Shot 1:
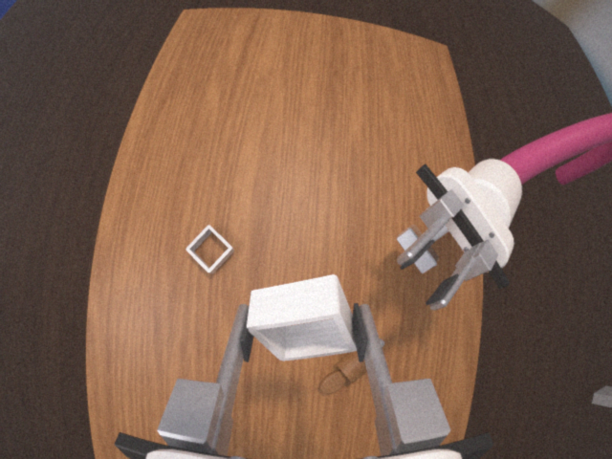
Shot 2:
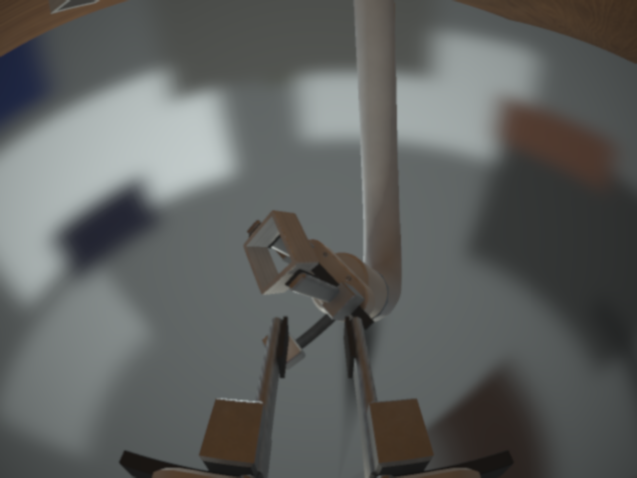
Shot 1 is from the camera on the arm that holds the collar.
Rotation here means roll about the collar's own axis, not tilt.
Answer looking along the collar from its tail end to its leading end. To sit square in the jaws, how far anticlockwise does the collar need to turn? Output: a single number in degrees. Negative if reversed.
-18.4
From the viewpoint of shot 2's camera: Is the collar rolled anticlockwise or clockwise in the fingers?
clockwise
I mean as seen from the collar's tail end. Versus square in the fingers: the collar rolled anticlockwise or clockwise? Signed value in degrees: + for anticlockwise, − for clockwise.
18.4
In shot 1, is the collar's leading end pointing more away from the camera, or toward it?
away
